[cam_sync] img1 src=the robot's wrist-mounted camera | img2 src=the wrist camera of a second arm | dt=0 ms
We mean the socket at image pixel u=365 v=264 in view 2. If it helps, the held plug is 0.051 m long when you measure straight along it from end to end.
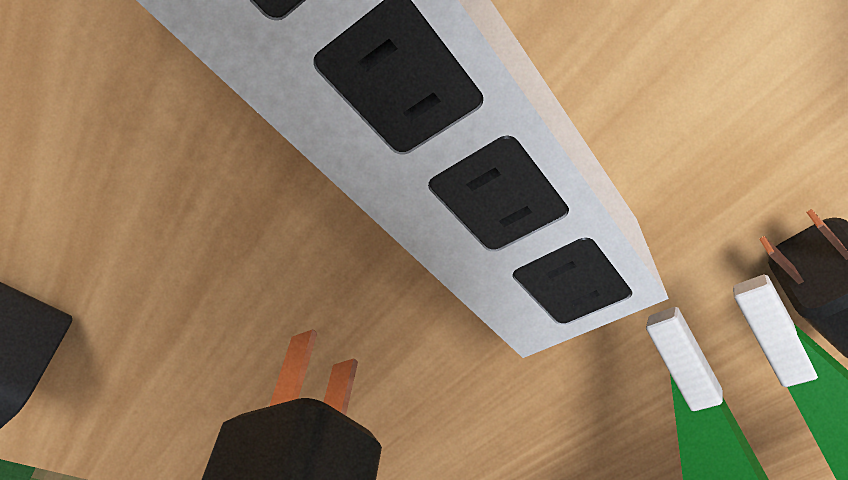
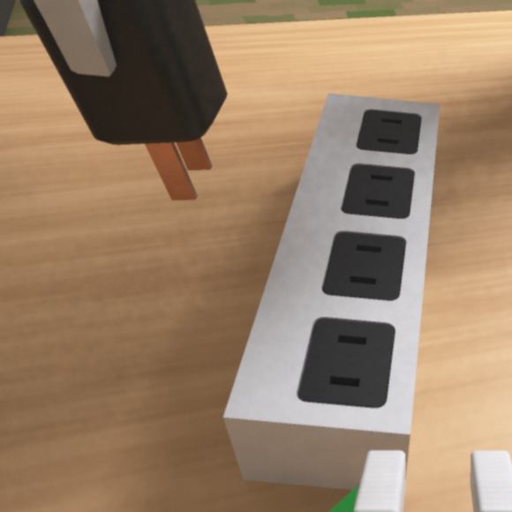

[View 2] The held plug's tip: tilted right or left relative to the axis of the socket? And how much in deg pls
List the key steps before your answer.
Tip at (193, 183)
30 mm back along its center line: (143, 71)
If it were straight, that would be at (164, 72)
The difference has a component of 21.6 px left
At about 4.81 px/mm, that's 21.6 / 4.81 = 4.5 mm
Its back end leans asin(4.5 / 30) = 9° that way, so its tip points right
Final answer: right, 9°
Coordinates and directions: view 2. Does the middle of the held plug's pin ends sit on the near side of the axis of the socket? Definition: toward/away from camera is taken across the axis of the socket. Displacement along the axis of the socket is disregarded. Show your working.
View 2: tip at (193, 183), socket at (365, 264)
View 1: tip at (325, 348), socket at (499, 198)
Let g be the gap along the axis, d the offset away from view 2's camera, and s the offset to the right in view 2
s ≈ -42.0 mm
In view 2 it looks 20.2 mm out along the axis: 0.72 g + 0.69 d + 0.12 s = 20.2
In view 1 it looks 25.9 mm out along the axis: 0.64 g - 0.57 d - 0.52 s = 25.9
Solving: g = 20.2 mm, d = 15.5 mm
Final answer: no
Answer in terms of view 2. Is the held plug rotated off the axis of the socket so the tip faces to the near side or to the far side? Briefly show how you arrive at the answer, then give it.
Tip at (193, 183)
30 mm back along its center line: (143, 71)
If it were straight, that would be at (164, 72)
The difference has a component of 3.3 px to the far side
At about 2.26 px/mm, that's 3.3 / 2.26 = 1.5 mm
Its back end leans asin(1.5 / 30) = 3° that way, so its tip points to the near side
Final answer: near side
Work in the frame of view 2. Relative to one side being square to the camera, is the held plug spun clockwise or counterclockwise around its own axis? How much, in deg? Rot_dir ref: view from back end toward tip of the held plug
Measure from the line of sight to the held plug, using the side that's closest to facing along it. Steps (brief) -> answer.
Across its tip, its midline runs from (181, 184) to (205, 183)
Square to the camera, that would run from (181, 188) to (205, 179)
So it's rolled about 31° clockwise
Final answer: clockwise, 31°
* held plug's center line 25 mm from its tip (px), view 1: (294, 463)
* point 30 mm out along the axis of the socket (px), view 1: (516, 308)
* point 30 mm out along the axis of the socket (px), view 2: (365, 174)
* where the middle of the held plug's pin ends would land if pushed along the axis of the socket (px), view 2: (208, 243)
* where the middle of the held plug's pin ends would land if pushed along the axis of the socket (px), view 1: (336, 278)
